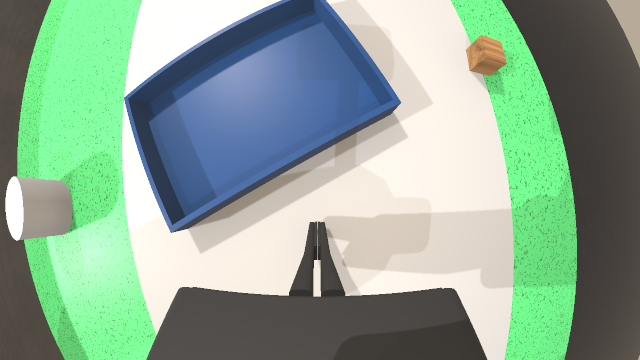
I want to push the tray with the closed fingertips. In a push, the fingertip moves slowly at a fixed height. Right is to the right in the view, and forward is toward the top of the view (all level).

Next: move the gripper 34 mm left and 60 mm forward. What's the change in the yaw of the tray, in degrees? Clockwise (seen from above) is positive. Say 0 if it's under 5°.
0
